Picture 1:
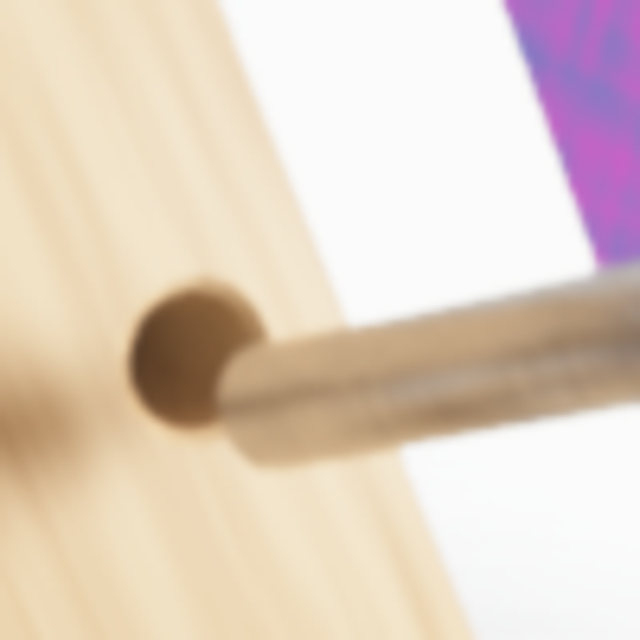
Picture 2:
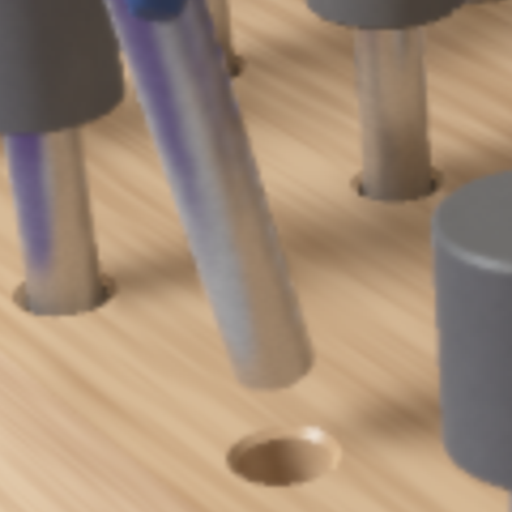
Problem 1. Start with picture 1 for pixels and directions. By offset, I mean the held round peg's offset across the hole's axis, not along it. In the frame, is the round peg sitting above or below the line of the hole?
Below
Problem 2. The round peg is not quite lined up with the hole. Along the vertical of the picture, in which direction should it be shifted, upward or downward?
Upward
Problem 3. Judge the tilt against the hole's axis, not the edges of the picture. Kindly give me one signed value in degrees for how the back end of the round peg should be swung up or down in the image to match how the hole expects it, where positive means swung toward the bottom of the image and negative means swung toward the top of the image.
+11°
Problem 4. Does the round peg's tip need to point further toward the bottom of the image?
No
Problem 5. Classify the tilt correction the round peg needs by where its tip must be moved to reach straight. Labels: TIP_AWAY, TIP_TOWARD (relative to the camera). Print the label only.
TIP_AWAY
